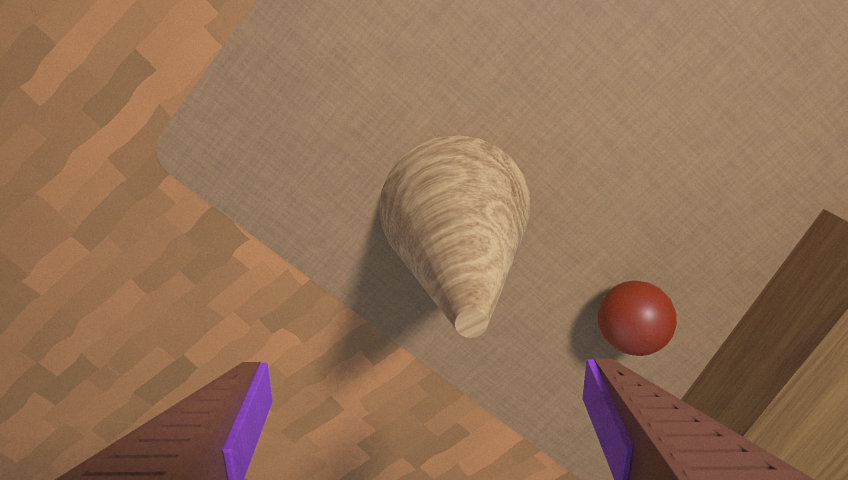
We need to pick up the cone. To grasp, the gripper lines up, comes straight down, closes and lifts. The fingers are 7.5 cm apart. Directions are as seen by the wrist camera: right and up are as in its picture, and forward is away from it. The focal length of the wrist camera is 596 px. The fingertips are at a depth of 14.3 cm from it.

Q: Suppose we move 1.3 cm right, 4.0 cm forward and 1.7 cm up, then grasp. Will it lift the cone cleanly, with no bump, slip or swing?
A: Yes.
